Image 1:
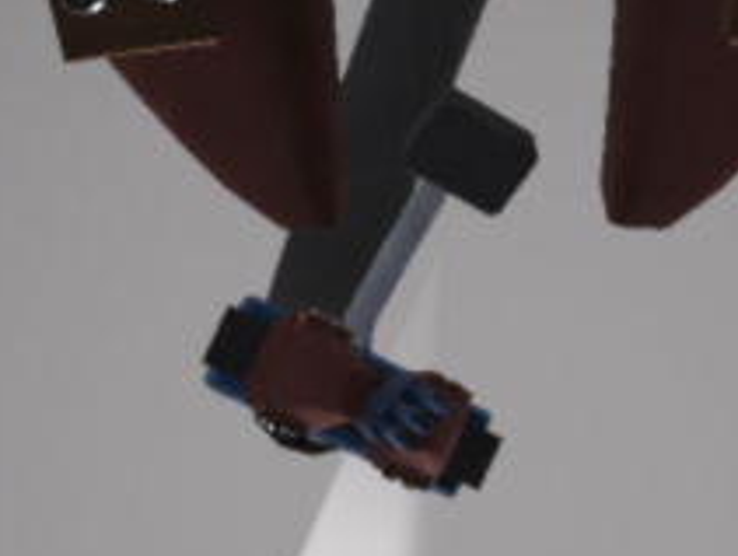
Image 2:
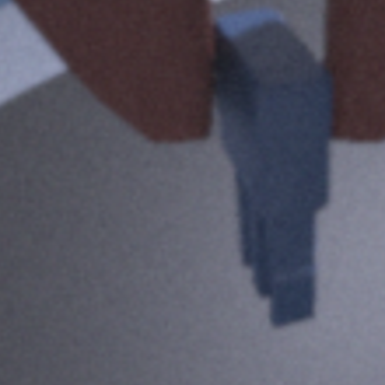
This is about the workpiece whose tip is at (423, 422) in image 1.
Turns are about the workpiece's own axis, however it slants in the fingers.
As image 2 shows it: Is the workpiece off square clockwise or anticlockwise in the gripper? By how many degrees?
anticlockwise, 19°
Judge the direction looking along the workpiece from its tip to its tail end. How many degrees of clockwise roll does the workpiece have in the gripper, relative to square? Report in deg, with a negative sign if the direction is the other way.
19
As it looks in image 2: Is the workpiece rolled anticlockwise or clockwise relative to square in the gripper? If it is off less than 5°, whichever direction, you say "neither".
anticlockwise
